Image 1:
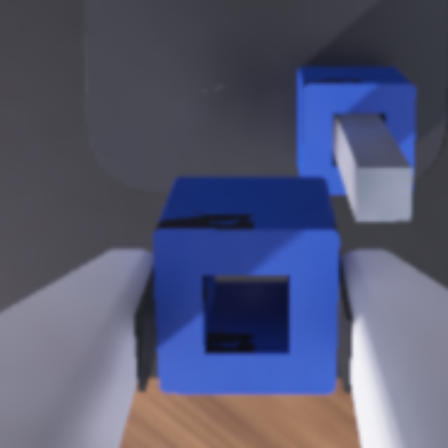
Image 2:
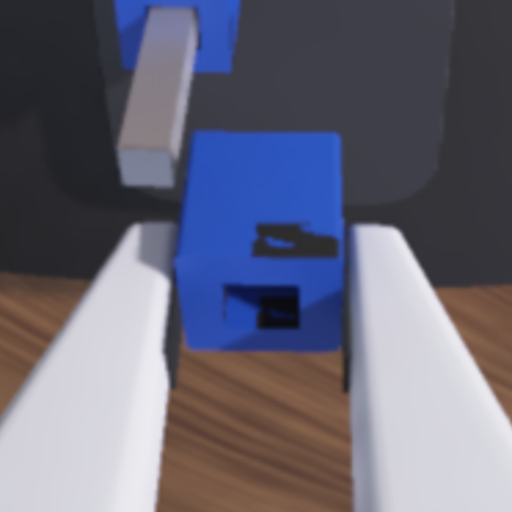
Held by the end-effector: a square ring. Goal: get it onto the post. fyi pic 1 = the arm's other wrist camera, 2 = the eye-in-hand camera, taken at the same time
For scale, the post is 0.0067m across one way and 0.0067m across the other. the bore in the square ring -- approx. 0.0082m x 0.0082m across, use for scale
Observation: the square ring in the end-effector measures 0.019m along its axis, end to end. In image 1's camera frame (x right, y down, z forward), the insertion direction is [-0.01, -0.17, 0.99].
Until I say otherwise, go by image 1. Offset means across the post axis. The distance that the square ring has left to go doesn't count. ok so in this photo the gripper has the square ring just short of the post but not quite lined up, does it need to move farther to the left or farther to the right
farther to the right

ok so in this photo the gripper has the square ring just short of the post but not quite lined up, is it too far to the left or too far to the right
too far to the left

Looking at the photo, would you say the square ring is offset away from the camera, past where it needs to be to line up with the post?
Yes

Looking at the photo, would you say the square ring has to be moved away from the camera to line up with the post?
No

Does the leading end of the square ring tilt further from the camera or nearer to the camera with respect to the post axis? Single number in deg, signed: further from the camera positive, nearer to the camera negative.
0

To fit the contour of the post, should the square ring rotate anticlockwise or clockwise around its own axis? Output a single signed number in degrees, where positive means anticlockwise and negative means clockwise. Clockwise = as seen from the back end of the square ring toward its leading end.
0
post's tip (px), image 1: [384, 194]
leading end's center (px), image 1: [251, 248]
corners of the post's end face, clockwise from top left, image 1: [357, 168], [412, 167], [410, 220], [356, 221]
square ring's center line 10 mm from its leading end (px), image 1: [248, 279]
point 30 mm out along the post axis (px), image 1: [426, 287]
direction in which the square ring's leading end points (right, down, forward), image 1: [0.00, -0.17, 0.99]
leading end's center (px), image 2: [266, 182]
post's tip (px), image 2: [145, 168]
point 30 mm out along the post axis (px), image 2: [110, 356]
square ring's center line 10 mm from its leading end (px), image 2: [263, 243]
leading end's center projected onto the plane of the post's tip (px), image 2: [268, 147]
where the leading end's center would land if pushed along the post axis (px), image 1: [251, 231]
